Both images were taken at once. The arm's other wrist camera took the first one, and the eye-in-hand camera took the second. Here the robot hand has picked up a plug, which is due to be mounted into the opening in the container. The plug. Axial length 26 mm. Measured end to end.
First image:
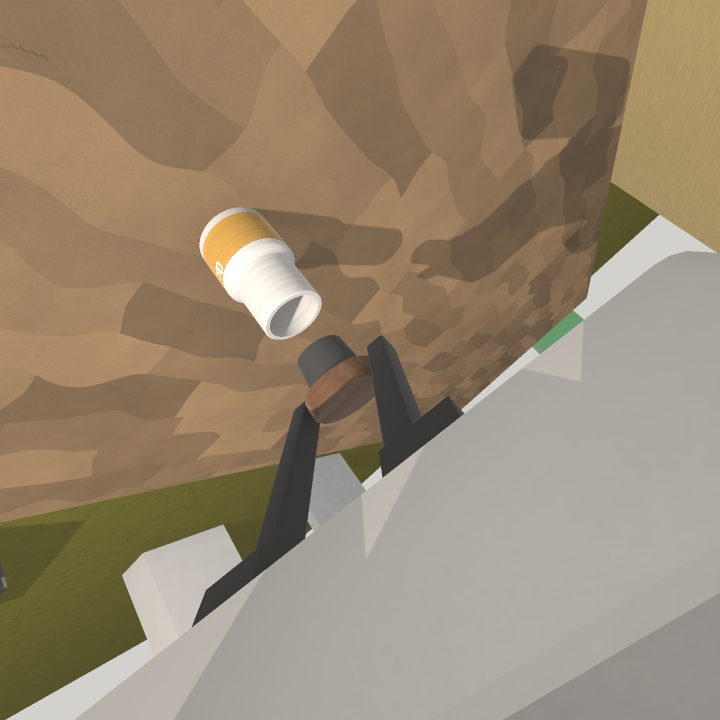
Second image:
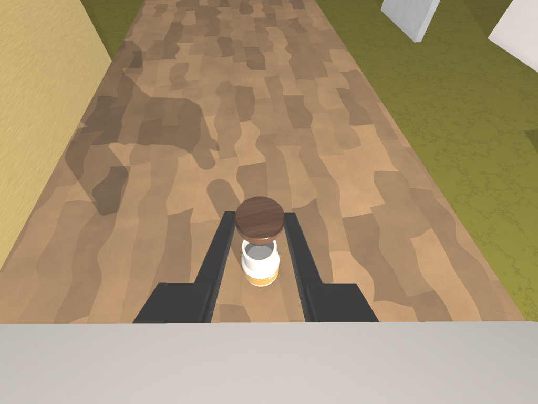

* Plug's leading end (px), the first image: [320, 352]
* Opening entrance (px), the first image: [294, 316]
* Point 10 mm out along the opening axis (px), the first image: [306, 332]
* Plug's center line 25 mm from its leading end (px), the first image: [351, 398]
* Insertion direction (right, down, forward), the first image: [-0.59, -0.72, 0.38]
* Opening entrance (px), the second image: [259, 245]
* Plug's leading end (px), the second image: [259, 232]
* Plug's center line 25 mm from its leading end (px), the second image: [260, 216]
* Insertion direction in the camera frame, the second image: [0.00, 0.56, 0.83]
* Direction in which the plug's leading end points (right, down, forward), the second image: [-0.04, 0.54, 0.84]
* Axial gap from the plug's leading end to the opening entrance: 21 mm
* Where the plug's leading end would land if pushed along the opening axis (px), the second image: [260, 244]
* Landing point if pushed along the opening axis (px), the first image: [294, 319]
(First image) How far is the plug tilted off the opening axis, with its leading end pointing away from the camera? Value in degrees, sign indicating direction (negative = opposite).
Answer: 1
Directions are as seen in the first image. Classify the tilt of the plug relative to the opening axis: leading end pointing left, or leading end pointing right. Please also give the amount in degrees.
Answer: Right, 3 deg
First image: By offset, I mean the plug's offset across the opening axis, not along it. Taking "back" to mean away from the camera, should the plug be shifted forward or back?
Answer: forward
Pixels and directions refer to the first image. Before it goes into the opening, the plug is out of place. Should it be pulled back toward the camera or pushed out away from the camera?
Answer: Pulled back
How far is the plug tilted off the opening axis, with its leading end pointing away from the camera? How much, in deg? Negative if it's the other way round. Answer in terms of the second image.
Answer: 2
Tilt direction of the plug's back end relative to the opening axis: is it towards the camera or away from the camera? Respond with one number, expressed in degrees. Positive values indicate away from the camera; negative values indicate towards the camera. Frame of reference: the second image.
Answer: -2
